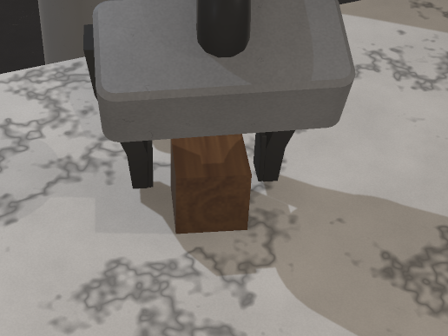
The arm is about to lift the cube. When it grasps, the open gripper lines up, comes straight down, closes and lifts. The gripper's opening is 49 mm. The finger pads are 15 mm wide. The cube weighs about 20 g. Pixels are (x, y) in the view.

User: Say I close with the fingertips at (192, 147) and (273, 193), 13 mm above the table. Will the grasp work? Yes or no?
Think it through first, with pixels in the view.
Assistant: Way in: clear.
The fingers overlap it by 19 mm from their tips.
They meet a corner or a slope.
That's too steep for friction to hold.
Answer: No
